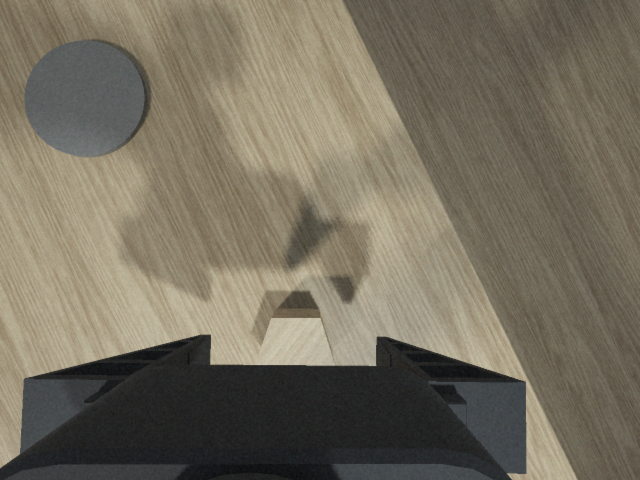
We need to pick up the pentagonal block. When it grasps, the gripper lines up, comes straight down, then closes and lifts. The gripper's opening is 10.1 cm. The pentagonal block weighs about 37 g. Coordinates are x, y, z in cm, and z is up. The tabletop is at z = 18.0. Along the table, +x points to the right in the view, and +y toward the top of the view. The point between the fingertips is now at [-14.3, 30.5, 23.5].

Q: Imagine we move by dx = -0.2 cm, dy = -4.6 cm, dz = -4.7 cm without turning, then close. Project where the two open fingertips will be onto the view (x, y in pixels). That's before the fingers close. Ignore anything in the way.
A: [230, 385] and [359, 386]

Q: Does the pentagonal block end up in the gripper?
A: No.

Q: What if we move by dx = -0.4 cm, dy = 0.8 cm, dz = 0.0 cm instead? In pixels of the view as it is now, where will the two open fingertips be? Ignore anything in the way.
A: [203, 335] and [368, 337]

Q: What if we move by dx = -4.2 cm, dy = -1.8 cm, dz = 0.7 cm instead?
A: [132, 385] and [308, 386]
